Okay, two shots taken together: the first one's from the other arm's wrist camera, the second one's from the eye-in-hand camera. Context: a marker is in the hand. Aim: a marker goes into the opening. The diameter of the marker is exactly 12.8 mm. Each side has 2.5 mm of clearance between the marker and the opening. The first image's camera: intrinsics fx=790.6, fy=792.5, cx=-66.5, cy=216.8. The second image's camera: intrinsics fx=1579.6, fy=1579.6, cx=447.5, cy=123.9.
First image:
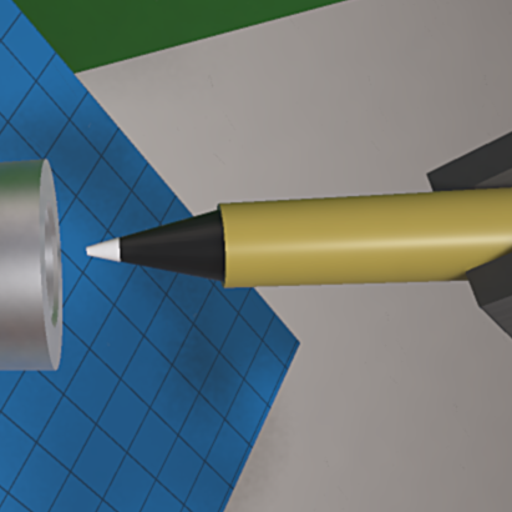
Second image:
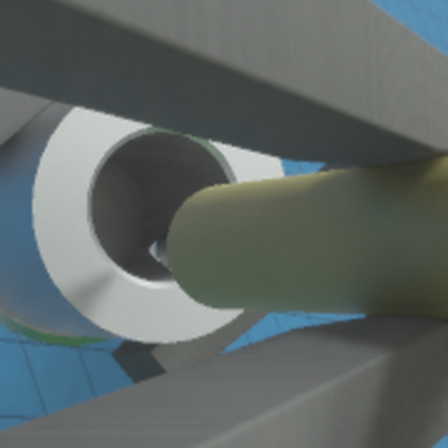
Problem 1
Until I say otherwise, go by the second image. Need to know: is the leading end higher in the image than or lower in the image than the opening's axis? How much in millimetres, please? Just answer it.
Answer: 4.9 mm lower

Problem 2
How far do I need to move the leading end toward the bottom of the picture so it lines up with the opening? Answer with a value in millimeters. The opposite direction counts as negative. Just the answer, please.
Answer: -4.9

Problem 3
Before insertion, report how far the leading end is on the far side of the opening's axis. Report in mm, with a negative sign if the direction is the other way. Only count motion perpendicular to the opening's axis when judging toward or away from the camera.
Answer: -3.6

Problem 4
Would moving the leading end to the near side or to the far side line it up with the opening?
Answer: Far side

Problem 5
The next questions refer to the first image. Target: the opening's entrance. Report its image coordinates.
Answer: (52, 263)

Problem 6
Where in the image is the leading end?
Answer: (87, 250)

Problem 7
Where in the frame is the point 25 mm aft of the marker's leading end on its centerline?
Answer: (255, 243)

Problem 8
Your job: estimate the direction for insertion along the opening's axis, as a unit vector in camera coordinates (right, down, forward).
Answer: [-0.97, 0.05, 0.24]

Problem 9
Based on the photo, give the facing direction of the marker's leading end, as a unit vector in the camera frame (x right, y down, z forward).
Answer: [-0.97, 0.05, 0.24]

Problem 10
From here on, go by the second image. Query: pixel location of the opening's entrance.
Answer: (166, 206)

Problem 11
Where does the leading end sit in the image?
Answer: (155, 250)

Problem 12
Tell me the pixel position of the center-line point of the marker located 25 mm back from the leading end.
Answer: (245, 246)

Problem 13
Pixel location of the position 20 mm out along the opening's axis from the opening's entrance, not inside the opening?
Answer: (234, 199)

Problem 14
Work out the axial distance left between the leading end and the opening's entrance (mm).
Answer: 5.0

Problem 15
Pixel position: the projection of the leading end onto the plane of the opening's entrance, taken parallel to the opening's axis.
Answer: (139, 250)

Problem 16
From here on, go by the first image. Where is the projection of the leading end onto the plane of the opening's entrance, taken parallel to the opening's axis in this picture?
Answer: (55, 252)

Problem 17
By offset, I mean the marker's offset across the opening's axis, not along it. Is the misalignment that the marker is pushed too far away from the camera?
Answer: Yes

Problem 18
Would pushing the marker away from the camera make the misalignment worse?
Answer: Yes

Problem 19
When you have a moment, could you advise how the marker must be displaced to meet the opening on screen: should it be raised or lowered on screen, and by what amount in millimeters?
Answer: Lowered, 1.8 mm

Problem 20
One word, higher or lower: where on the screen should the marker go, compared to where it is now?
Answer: lower
